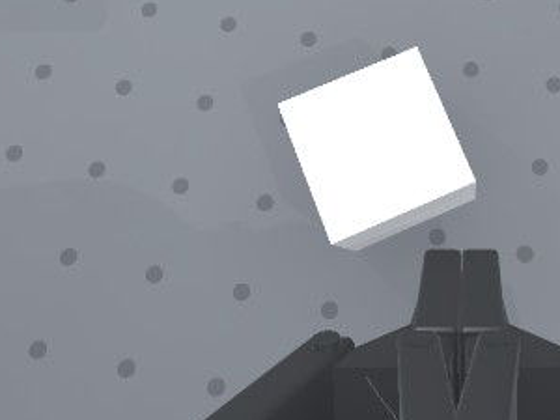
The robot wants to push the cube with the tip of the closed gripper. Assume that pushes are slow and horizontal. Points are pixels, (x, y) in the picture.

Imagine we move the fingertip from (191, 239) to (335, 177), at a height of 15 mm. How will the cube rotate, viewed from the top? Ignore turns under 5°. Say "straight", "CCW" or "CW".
straight
